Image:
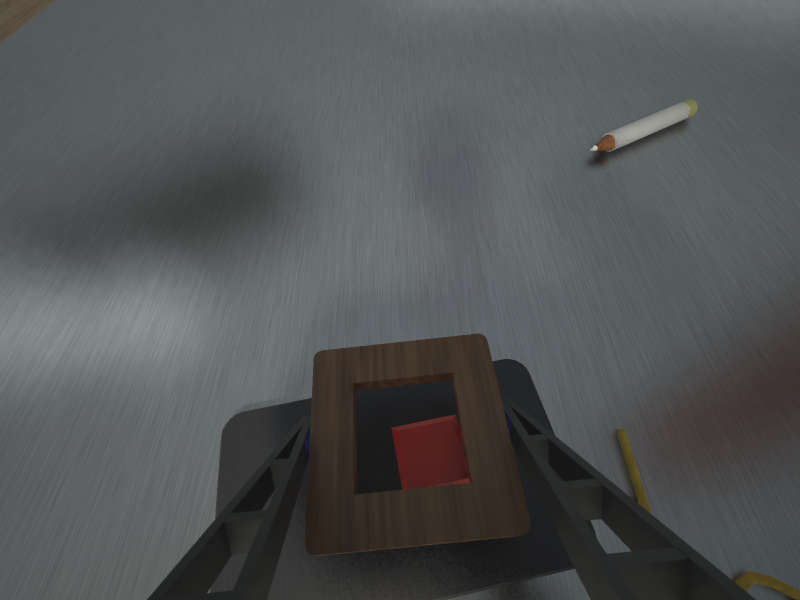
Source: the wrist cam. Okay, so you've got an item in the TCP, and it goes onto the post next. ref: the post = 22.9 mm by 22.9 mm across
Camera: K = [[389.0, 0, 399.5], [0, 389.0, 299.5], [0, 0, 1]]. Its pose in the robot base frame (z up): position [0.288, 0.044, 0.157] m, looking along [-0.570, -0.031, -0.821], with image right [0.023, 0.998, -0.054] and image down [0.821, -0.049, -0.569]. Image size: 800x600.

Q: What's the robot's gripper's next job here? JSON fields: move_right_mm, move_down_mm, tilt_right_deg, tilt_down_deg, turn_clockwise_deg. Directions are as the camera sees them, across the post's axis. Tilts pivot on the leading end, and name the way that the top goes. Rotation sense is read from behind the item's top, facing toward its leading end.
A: {"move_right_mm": 7.4, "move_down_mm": 5.4, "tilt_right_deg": 1, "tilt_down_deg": 0, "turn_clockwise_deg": -6}
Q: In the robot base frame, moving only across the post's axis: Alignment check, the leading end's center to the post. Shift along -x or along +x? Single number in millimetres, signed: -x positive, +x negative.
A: -5.5
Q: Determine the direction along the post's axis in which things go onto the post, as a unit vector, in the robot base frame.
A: [0.00, 0.00, -1.00]
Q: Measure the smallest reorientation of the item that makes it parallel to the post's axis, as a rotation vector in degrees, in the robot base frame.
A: [-1, 0, 0]
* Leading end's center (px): [408, 434]
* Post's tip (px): [431, 453]
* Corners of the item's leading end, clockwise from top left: [318, 359], [483, 341], [528, 535], [310, 556]
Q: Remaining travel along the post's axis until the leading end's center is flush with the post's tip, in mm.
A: Can't tell exactly from nearly end-on: roughly 0 to 10 mm. A side view would settle it.
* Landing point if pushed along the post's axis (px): [408, 437]
